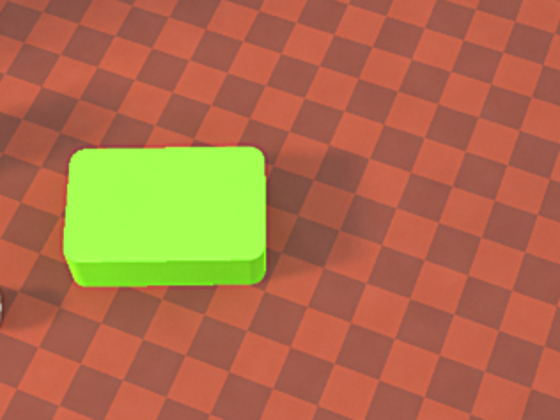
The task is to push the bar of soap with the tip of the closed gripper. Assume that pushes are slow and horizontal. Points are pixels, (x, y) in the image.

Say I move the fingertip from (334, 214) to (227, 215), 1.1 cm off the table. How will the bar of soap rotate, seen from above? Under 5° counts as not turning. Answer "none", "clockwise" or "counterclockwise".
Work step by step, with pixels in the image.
In the image, it goes mostly left.
The center of mass is at (168, 216).
The push's line passes through the center of mass.
Pushing left, through the center of mass, slides it with almost no turn.
Answer: none
